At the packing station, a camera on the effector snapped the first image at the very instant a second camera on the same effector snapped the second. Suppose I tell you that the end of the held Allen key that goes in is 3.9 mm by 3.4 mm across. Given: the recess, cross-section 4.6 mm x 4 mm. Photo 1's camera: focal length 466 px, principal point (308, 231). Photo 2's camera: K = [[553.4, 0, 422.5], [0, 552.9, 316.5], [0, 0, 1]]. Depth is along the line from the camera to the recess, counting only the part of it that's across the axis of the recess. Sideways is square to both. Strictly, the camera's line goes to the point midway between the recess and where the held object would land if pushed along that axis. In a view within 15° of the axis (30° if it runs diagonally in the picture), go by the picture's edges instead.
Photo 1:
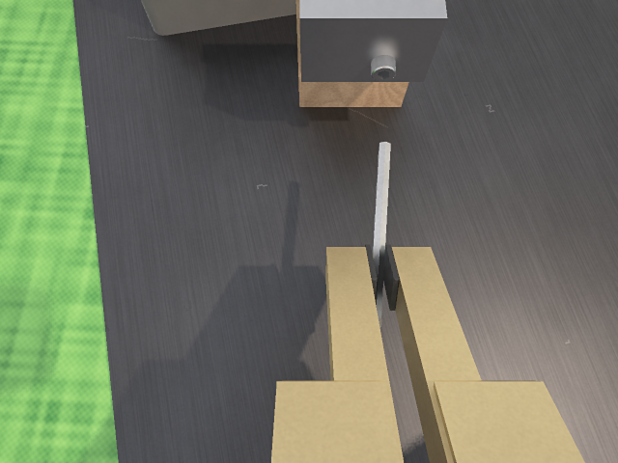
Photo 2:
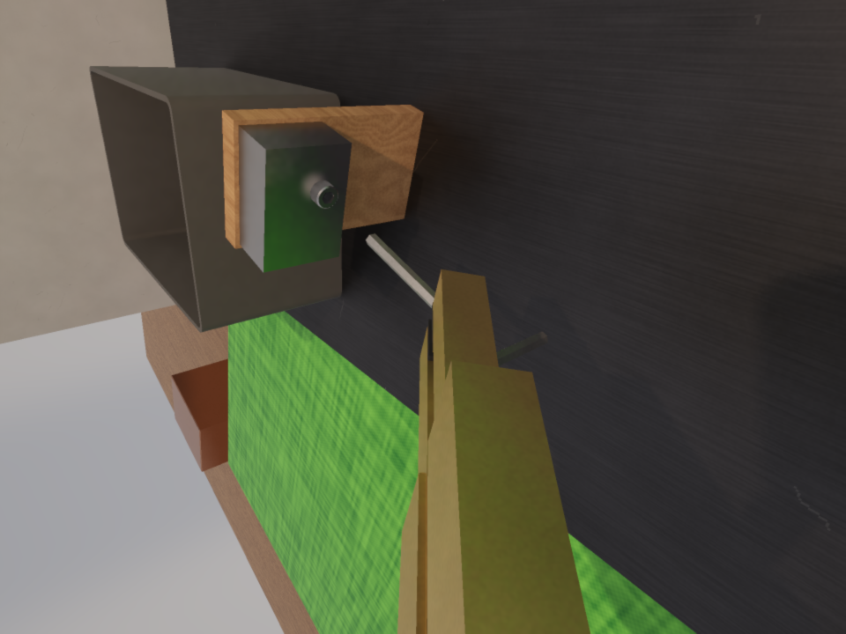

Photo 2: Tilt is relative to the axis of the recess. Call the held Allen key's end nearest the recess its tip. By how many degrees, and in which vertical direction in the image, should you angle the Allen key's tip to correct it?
3° down

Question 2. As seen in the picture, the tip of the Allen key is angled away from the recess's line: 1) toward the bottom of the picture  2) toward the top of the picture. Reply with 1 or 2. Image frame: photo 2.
2

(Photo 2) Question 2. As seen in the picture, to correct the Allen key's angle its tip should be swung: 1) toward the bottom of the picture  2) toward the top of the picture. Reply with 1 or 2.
1

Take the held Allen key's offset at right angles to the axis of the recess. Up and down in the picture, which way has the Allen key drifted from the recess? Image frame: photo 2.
Down

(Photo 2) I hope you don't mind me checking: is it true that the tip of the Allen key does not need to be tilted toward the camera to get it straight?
Yes

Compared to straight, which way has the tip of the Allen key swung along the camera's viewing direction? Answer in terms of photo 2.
Toward the camera

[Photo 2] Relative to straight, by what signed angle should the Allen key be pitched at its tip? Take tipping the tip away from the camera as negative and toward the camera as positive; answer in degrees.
-6°

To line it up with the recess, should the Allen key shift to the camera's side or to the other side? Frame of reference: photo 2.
the camera's side

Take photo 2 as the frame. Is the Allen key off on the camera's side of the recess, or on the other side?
the other side

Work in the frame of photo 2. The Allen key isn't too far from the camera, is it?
Yes, it is.
